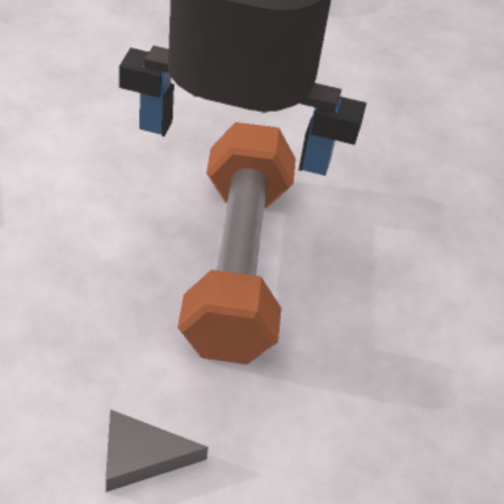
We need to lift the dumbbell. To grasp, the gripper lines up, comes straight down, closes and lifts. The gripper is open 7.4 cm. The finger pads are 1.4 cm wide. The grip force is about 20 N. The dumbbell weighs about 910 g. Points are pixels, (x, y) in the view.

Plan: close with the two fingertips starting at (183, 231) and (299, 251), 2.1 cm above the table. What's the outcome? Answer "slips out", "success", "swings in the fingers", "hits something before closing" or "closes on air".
success
